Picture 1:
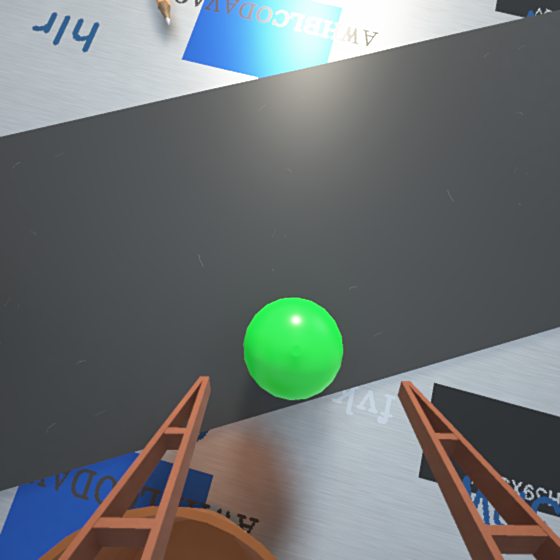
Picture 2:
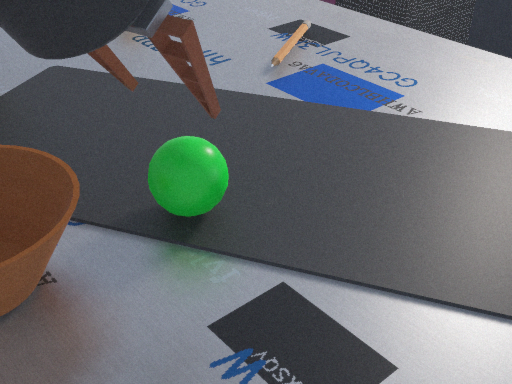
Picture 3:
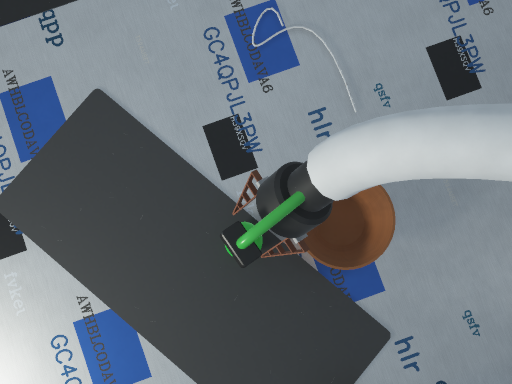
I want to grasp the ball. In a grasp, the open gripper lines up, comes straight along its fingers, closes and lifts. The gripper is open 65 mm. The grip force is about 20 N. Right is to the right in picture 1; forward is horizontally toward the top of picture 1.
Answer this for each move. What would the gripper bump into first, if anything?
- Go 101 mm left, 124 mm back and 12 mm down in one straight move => Nothing
